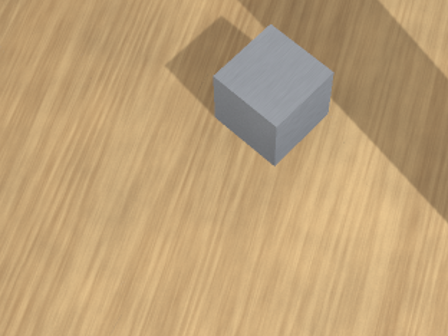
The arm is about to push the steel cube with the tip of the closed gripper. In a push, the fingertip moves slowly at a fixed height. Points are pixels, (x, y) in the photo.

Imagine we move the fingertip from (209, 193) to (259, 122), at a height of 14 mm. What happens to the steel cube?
It slides along with almost no turn.
